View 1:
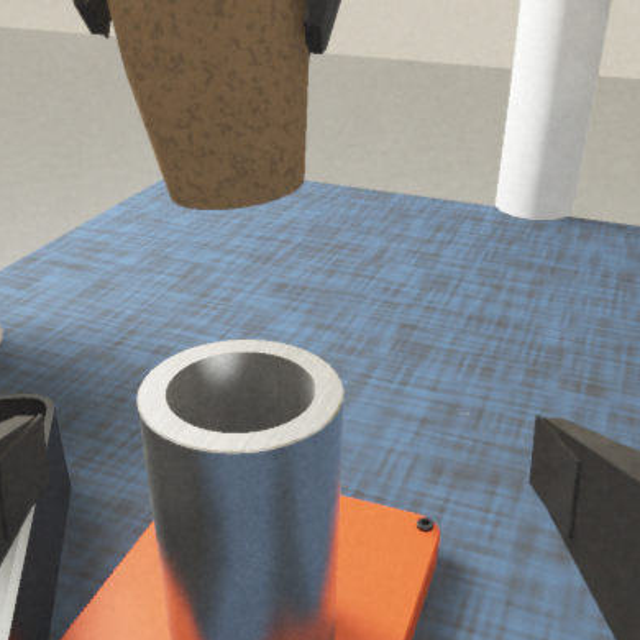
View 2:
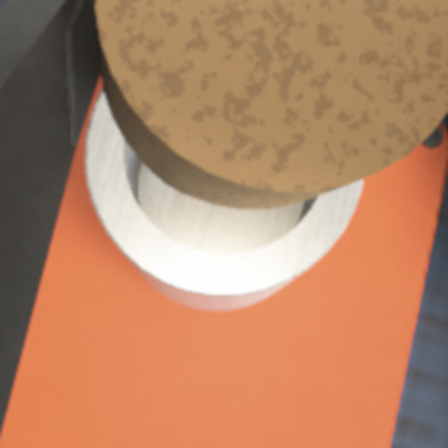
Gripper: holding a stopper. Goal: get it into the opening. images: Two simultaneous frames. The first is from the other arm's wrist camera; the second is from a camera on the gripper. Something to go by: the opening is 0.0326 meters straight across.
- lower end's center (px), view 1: [237, 186]
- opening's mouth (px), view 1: [241, 389]
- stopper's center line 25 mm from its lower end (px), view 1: [215, 42]
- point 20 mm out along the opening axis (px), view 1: [236, 307]
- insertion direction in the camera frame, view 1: [-0.01, 0.84, 0.55]
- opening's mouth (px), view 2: [227, 149]
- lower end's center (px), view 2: [225, 97]
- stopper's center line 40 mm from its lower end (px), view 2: [282, 9]
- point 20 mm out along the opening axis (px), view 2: [230, 126]
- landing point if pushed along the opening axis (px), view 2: [219, 154]
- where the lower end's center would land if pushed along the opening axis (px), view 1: [246, 387]
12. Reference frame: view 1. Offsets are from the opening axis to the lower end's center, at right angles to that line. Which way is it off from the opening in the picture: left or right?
Right
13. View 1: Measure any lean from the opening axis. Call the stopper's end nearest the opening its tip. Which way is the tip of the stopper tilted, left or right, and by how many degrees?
Right, 6 degrees
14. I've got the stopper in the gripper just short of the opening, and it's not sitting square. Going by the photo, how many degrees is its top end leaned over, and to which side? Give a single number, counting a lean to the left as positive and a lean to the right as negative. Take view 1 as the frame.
6°
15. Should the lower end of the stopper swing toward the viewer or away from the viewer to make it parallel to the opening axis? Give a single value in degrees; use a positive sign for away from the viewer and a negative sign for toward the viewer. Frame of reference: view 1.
1
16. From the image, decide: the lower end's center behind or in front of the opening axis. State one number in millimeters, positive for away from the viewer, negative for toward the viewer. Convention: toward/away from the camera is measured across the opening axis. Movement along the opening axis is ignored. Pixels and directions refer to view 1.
0.6
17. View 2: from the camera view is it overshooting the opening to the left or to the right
to the left
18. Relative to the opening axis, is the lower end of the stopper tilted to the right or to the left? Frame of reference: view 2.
left
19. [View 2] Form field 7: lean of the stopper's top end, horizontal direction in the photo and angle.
Right, 6°
